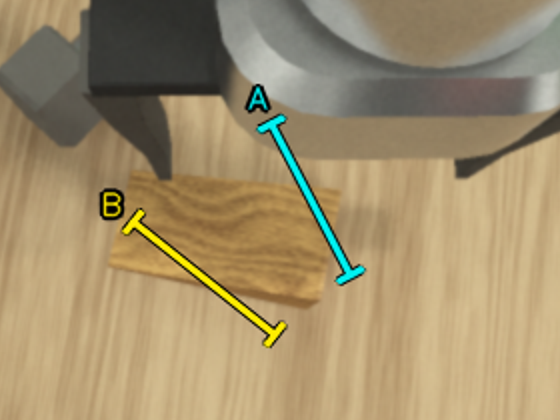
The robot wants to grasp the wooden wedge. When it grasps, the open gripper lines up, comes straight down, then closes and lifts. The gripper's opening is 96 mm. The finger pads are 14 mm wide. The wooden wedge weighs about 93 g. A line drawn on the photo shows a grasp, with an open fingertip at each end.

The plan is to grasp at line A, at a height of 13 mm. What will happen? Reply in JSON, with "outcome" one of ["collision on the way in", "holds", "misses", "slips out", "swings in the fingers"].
{"outcome": "slips out"}
